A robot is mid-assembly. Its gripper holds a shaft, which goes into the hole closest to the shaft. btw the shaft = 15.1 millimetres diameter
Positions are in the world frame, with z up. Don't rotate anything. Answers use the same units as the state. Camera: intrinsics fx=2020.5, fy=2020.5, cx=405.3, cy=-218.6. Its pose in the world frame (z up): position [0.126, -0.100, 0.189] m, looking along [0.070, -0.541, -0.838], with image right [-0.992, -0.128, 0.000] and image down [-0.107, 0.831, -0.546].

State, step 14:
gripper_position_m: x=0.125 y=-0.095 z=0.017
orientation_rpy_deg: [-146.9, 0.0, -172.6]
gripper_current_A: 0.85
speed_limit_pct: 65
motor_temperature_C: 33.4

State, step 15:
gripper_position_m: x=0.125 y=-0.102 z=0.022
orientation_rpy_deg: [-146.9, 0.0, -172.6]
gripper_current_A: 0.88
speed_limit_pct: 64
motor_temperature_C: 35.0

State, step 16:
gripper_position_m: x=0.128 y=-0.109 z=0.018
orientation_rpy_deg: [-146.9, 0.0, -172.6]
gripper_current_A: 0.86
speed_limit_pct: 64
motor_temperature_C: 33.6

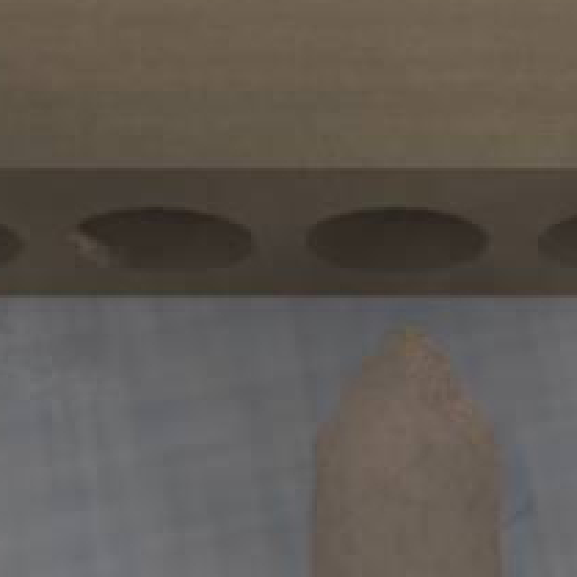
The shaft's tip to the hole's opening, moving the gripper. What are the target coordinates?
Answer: x=0.130 y=-0.118 z=0.014
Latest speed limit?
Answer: 64%
